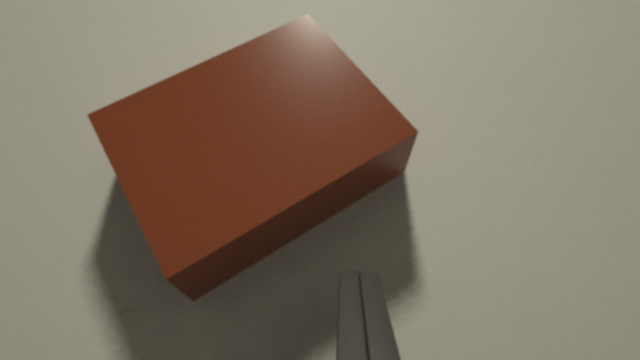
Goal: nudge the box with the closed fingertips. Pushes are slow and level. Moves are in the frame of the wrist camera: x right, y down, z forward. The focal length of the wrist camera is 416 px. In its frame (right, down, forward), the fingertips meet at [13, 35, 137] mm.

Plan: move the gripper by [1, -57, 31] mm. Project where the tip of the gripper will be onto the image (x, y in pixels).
[354, 125]

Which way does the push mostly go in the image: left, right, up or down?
up

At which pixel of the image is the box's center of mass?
[255, 145]

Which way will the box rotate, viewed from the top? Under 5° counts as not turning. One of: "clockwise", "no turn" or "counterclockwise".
counterclockwise

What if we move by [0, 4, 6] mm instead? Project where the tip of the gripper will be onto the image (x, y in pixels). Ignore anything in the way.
[356, 291]

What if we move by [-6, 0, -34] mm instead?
[344, 320]

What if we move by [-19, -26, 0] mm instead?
[301, 206]

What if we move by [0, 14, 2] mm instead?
[357, 325]
